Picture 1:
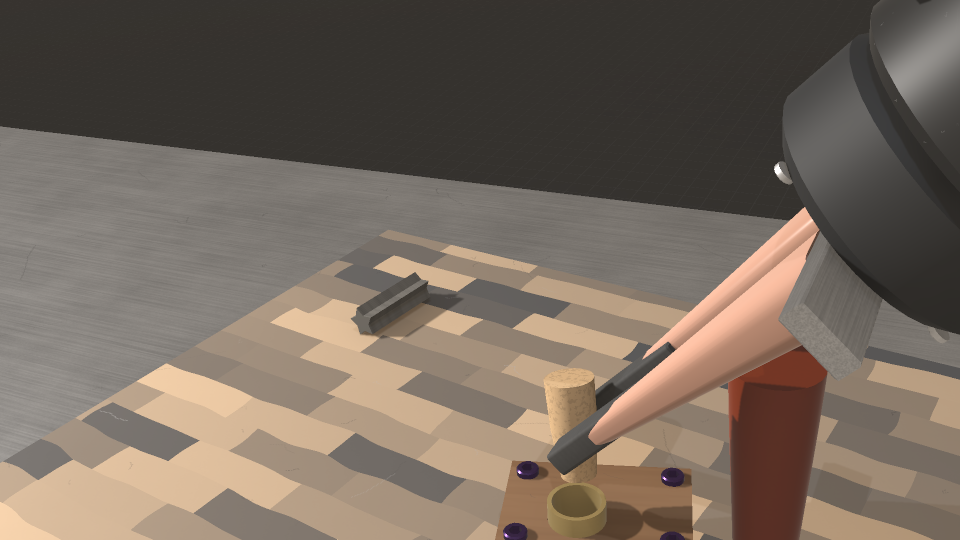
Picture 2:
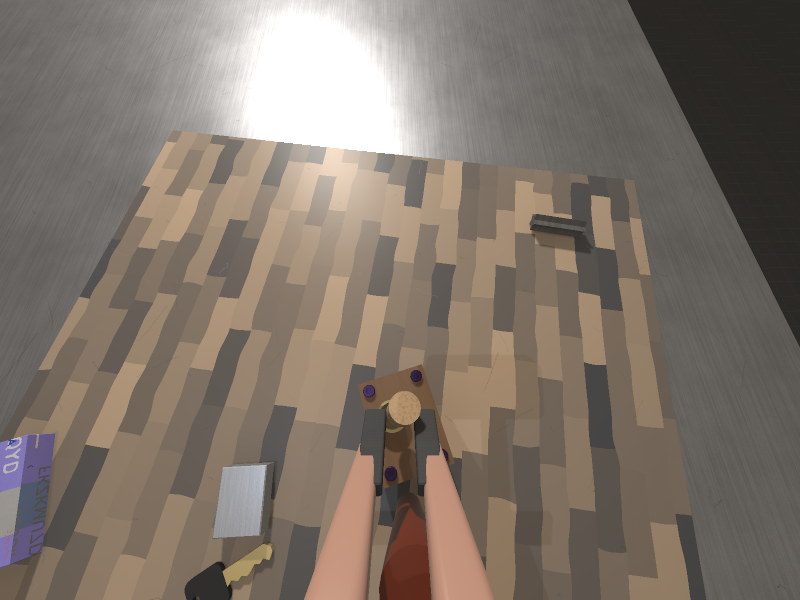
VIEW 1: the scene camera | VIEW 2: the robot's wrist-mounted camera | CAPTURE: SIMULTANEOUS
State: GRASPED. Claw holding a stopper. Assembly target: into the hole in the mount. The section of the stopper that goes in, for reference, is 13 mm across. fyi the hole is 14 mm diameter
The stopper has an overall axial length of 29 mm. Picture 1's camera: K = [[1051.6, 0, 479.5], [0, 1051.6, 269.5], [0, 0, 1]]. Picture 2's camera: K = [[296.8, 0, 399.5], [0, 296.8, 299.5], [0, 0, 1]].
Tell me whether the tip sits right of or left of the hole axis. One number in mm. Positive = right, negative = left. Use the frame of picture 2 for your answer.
2.2
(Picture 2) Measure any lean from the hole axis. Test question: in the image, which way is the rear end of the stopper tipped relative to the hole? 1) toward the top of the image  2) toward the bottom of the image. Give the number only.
1
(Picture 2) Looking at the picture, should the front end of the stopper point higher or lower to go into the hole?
higher
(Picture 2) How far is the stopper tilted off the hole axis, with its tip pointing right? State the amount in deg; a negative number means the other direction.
-8.3
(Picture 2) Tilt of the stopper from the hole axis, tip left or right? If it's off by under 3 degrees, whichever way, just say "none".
left
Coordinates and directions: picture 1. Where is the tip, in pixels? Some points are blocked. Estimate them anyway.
(578, 474)
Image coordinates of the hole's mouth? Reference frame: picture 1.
(576, 500)
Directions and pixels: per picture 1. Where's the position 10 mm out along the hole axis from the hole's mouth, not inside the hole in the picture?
(575, 472)
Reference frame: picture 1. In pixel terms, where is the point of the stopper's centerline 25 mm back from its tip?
(570, 391)
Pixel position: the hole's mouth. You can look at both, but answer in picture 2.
(392, 415)
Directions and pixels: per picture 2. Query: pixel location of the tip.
(395, 416)
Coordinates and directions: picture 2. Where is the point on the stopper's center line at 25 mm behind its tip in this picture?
(403, 408)
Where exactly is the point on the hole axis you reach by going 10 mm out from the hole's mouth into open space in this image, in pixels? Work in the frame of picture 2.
(391, 416)
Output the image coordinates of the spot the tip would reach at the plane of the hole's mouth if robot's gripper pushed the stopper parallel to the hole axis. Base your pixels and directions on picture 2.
(396, 416)
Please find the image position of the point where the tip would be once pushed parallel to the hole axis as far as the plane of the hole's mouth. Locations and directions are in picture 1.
(579, 496)
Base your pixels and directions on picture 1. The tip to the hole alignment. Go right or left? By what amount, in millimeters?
left, 0.9 mm
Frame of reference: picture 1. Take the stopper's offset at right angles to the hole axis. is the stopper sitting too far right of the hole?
yes
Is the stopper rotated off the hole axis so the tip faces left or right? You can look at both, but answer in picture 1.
right
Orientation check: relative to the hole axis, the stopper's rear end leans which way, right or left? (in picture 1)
left
